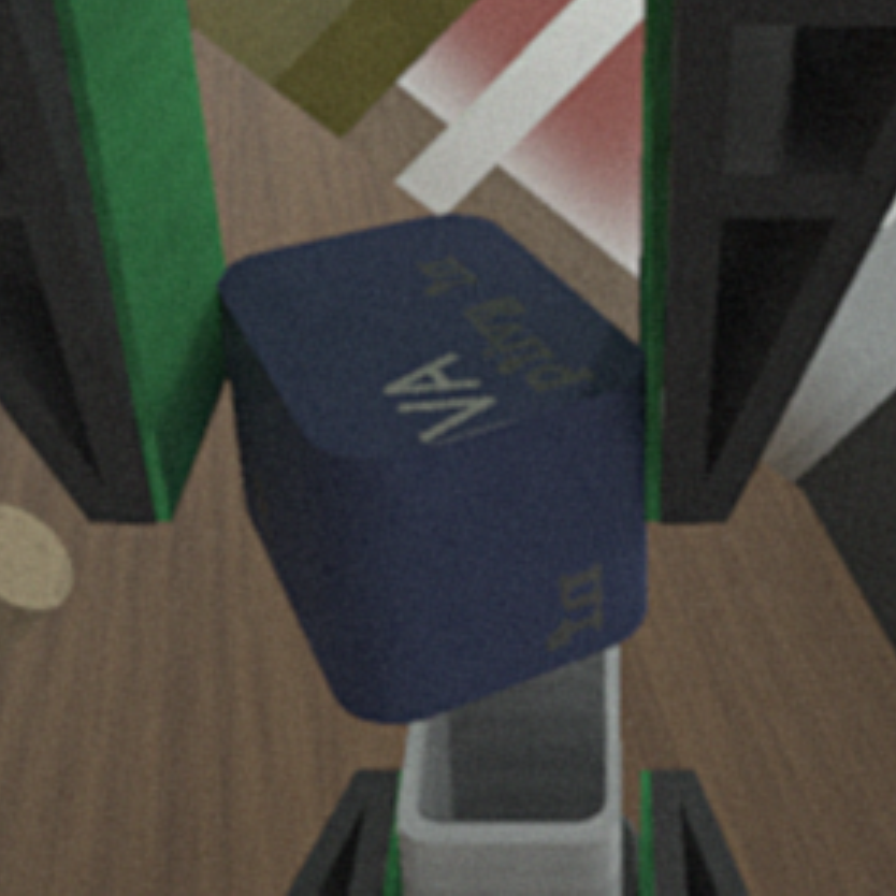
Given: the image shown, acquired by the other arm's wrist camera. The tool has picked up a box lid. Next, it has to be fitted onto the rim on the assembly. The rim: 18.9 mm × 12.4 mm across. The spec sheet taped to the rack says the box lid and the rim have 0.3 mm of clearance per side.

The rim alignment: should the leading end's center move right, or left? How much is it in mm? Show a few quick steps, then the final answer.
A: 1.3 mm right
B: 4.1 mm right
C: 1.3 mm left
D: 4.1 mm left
Leading end at (434, 550), rim at (516, 698)
Gap along the axis ≈ 17.9 mm
Pushed straight on, it lands at (451, 789)
Its miss has a component of 70.0 px left
Scale that way ≈ 17.19 px/mm
Offset = 70.0 / 17.19 = 4.1 mm
So: B
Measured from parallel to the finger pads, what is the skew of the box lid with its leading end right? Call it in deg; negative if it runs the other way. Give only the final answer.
1
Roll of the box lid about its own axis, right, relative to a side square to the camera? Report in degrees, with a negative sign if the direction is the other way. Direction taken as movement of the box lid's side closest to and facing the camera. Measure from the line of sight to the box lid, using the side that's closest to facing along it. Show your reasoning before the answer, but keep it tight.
Across its leading end, its midline runs from (285, 600) to (568, 506)
Square to the camera, that would run from (280, 569) to (582, 533)
So it's rolled about 19° right
So: 19
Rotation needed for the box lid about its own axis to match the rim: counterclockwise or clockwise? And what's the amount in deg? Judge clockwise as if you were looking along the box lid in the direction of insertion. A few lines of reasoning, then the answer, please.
Across its leading end, its midline runs from (285, 600) to (568, 506)
Matched to the rim, that would run from (283, 553) to (584, 548)
So it's rolled about 28° counterclockwise
So: Clockwise, 28 degrees
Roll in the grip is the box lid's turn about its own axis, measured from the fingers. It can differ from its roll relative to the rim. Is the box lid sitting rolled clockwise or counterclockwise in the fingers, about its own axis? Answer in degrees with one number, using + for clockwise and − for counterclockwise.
-28
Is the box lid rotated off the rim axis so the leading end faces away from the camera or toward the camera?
Toward
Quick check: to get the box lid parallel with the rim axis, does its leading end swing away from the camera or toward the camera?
Away
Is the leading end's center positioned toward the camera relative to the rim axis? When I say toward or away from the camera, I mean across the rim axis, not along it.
Yes
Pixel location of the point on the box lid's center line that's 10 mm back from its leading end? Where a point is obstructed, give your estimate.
(421, 376)
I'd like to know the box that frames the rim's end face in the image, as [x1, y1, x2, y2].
[392, 581, 621, 842]
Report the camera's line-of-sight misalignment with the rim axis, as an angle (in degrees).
40 degrees
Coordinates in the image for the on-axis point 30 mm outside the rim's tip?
(500, 281)
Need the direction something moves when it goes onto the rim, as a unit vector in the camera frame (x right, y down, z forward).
[0.00, 0.90, 0.44]
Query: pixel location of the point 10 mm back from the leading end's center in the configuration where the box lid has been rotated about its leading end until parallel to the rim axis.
(422, 391)
